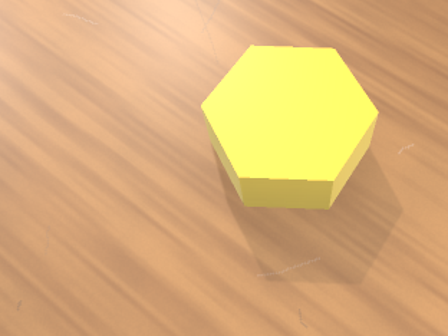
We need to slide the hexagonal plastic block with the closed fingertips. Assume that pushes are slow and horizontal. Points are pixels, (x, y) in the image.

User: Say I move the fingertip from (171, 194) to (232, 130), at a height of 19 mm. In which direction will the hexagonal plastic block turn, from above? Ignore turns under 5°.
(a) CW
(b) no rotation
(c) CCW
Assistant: a
